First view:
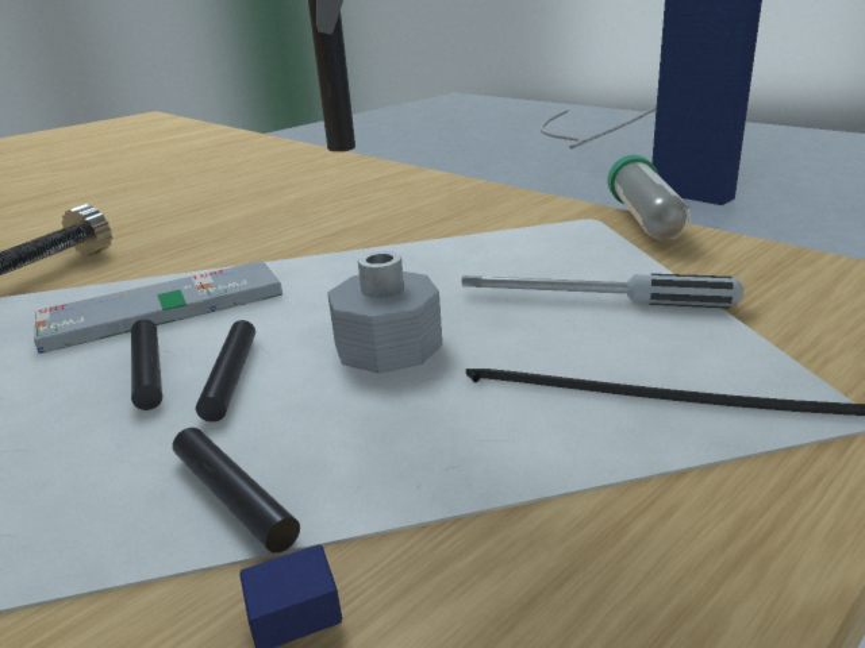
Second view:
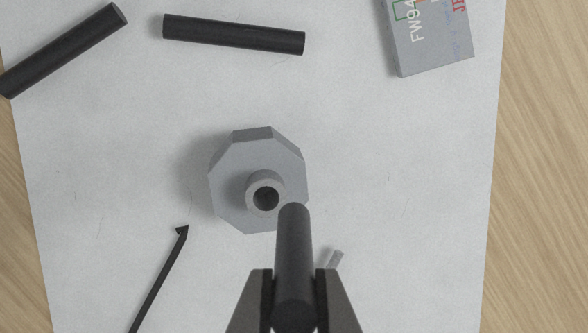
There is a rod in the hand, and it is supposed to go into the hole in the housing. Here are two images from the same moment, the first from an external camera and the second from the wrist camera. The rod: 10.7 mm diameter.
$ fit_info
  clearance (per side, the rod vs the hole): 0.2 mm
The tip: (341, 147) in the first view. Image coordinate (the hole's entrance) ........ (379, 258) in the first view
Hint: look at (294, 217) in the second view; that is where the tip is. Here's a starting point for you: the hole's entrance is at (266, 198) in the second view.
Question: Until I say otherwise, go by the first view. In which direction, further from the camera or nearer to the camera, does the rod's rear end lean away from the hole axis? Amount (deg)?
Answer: Nearer, 6°
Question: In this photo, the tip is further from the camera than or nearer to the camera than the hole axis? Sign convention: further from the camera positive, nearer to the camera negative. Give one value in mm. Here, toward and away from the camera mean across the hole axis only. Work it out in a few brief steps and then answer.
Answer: The first view: tip at (341, 147), hole at (379, 258)
The second view: tip at (294, 217), hole at (266, 198)
Let g be the gap along the axis, d the offset away from the first view's camera, and s the offset to the right in the first view
s ≈ -9.7 mm
In the first view it looks 43.5 mm out along the axis: 0.93 g + 0.36 d + 0.01 s = 43.5
In the second view it looks 8.3 mm across the axis (right is positive): 0.98 d - 0.17 s = 8.3
Solving: g = 44.3 mm, d = 6.8 mm
So: +6.8
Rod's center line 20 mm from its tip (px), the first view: (335, 93)
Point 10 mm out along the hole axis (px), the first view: (377, 235)
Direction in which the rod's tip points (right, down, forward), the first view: [0.04, 0.84, 0.54]
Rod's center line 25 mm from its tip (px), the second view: (294, 249)
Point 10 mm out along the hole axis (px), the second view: (267, 207)
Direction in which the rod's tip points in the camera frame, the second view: [0.00, -0.28, 0.96]
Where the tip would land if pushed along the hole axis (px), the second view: (283, 176)
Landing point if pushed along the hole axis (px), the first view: (354, 255)
